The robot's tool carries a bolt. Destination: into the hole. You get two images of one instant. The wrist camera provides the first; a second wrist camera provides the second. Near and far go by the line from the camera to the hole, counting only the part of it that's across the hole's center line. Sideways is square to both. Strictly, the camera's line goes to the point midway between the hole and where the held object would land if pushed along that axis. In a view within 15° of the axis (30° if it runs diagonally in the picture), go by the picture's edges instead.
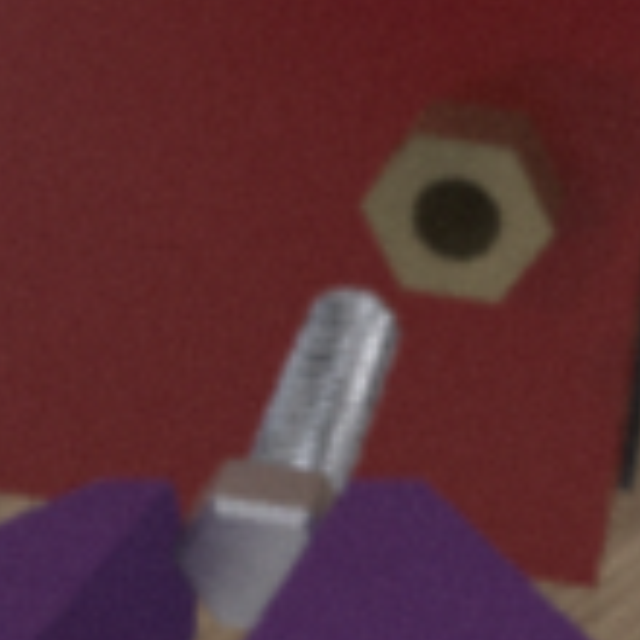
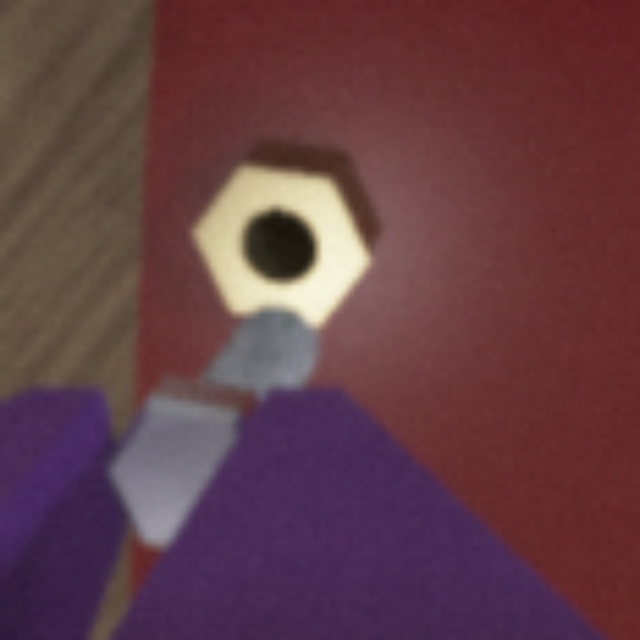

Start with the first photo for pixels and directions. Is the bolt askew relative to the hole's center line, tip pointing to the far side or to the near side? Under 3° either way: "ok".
near side
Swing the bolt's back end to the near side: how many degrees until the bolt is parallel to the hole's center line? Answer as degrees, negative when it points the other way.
5.9
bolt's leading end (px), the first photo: (354, 325)
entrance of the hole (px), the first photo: (456, 219)
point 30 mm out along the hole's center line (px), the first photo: (364, 441)
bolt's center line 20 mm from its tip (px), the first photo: (277, 526)
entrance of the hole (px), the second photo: (279, 246)
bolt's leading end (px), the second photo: (278, 342)
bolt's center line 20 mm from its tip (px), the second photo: (205, 454)
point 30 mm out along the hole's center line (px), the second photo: (173, 433)
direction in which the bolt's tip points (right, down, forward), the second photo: [-0.02, -0.35, 0.94]
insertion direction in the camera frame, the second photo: [0.00, -0.45, 0.89]
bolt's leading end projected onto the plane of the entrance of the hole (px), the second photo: (326, 249)
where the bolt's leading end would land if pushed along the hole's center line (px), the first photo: (405, 217)
